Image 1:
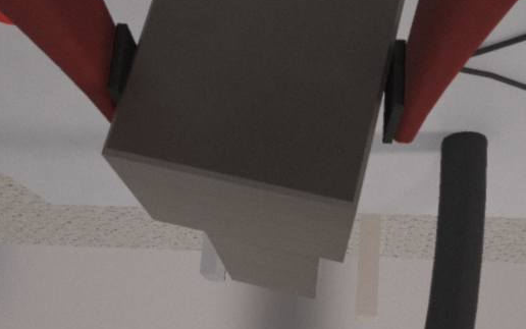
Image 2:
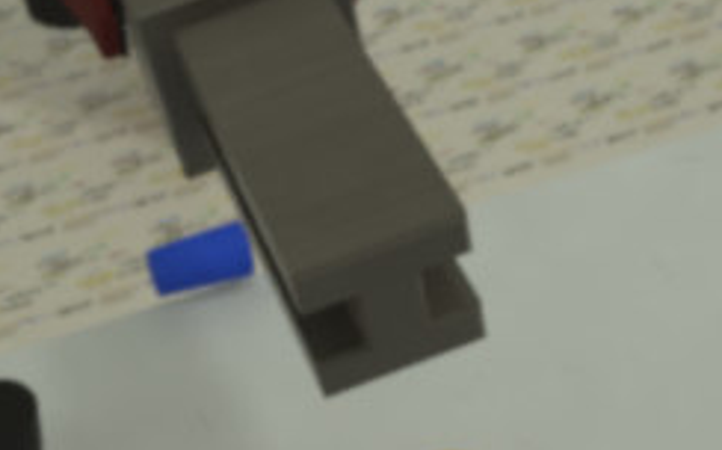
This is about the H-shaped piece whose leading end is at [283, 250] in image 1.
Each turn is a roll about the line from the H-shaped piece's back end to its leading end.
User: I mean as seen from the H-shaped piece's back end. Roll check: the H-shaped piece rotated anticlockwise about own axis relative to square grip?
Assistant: No

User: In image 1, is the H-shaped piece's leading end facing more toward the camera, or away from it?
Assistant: Away
